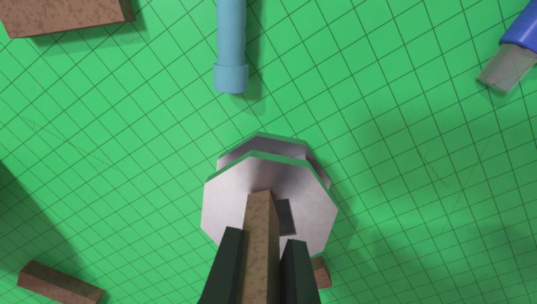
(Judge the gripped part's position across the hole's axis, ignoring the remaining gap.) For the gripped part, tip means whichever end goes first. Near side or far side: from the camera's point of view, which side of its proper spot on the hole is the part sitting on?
Near side
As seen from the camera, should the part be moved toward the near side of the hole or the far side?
far
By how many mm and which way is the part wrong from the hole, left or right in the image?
6.8 mm left
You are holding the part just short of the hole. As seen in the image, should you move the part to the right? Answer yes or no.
Yes
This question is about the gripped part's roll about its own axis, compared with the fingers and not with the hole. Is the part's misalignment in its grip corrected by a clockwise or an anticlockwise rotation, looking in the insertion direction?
Clockwise
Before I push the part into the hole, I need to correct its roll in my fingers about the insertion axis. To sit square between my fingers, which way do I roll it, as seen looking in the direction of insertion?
Clockwise
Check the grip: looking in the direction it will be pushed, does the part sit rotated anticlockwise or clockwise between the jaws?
It sits rotated anticlockwise between the jaws.
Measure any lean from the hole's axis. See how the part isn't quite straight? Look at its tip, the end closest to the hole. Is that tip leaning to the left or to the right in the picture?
Left
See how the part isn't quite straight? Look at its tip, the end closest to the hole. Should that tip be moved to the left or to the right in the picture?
Right
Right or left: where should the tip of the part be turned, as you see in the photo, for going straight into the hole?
right
